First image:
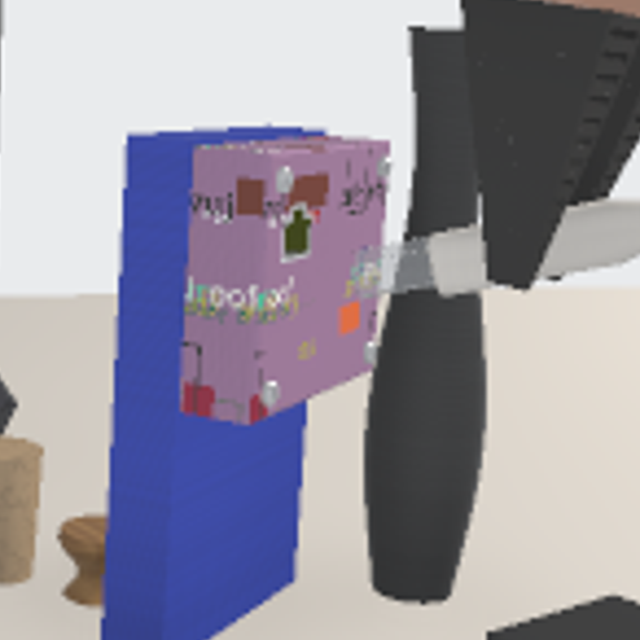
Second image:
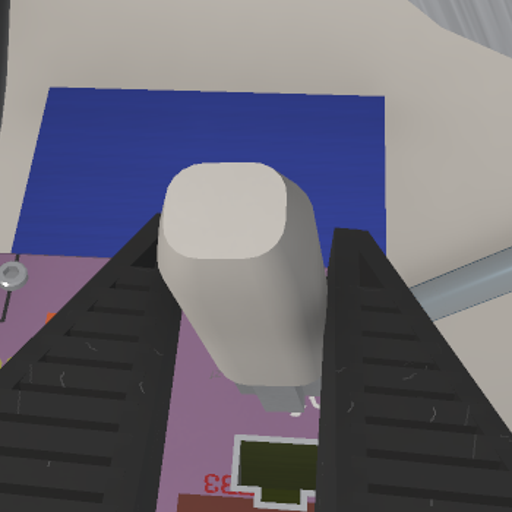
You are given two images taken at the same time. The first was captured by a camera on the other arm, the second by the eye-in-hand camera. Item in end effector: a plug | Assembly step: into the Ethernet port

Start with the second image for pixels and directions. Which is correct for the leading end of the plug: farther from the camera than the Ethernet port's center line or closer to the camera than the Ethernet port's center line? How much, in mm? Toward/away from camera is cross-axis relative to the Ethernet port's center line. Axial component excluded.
7 mm farther
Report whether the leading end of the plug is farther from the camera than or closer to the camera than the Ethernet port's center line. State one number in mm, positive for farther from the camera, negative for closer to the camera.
7
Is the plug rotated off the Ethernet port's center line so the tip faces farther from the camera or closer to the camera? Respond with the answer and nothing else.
Farther
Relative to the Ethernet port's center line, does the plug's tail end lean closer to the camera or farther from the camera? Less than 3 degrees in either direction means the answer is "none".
Closer
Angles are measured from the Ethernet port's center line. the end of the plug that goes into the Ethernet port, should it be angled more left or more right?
left
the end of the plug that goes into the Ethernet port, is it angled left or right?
right
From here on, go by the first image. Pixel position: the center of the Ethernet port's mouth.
(297, 237)
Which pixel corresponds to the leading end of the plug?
(361, 279)
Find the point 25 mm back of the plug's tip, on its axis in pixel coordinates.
(491, 254)
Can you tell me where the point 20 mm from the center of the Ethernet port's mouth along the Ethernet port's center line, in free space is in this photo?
(394, 248)
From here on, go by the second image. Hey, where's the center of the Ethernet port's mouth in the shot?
(282, 465)
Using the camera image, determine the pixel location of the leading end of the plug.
(287, 371)
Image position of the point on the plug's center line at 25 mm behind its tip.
(264, 312)
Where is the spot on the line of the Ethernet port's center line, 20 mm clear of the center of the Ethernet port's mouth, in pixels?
(286, 391)
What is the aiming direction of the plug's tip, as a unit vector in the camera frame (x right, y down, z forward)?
[0.20, 0.29, 0.94]
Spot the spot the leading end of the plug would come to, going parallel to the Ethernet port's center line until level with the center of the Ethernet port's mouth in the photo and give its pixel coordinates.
(284, 422)
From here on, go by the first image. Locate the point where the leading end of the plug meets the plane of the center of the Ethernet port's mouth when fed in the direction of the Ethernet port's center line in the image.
(295, 271)
